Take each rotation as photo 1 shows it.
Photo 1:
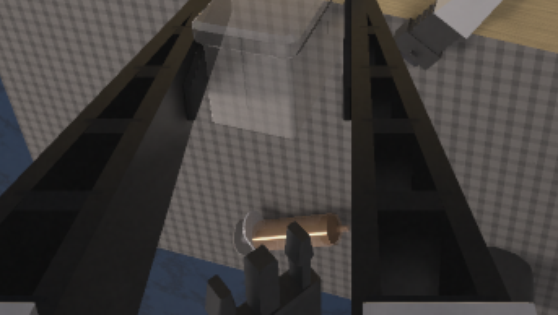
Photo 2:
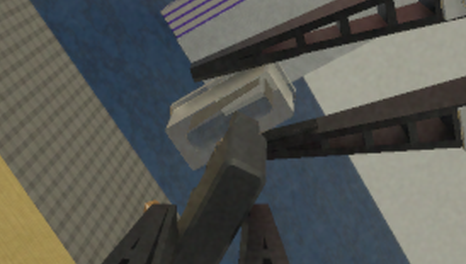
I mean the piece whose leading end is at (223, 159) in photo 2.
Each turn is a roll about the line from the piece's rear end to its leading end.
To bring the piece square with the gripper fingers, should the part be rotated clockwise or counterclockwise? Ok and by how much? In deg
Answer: 29° clockwise
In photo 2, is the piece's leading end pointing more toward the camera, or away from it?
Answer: away
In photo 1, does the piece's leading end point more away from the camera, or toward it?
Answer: toward
